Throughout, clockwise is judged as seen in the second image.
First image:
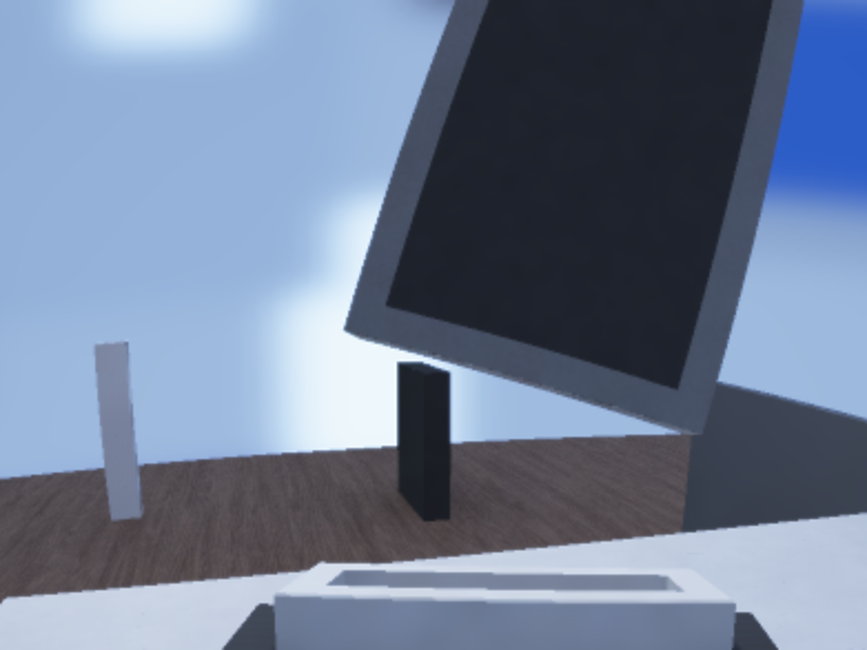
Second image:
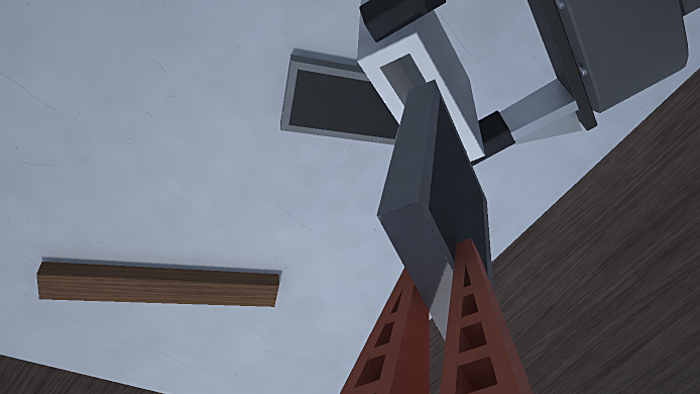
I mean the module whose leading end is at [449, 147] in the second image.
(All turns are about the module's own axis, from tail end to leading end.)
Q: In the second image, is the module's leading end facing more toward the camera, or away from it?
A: away
